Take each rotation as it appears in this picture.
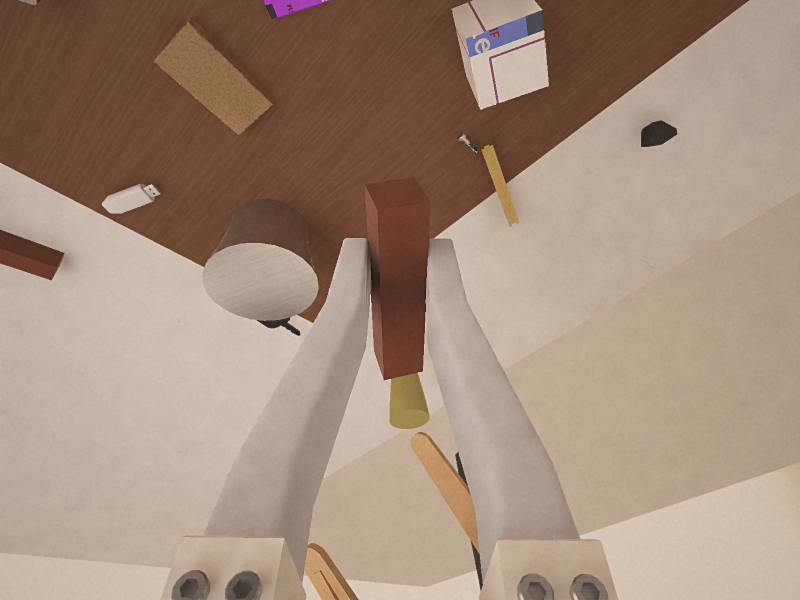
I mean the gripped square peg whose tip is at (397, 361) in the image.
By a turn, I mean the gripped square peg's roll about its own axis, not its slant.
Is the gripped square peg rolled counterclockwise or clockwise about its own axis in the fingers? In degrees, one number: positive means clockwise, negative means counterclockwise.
-17
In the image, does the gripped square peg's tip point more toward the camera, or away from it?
away
